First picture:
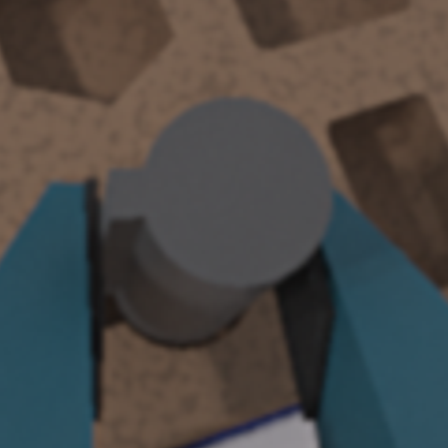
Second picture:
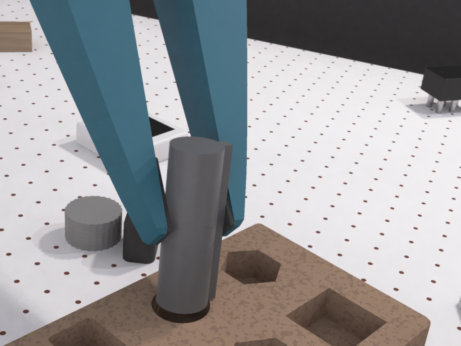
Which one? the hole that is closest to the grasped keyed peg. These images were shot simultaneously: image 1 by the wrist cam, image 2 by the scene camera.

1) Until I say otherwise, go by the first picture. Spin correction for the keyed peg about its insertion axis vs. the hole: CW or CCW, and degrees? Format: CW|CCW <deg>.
CCW 18

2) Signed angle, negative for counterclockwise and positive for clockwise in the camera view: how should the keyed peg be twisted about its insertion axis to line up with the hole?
-18°

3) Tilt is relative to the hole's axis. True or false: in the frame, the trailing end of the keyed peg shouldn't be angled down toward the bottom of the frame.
True

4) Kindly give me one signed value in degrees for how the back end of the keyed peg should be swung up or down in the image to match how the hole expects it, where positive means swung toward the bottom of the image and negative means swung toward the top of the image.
-7°

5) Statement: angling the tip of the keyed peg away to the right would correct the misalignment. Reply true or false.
false

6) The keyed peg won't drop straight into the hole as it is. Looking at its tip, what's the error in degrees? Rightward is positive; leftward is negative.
+4°
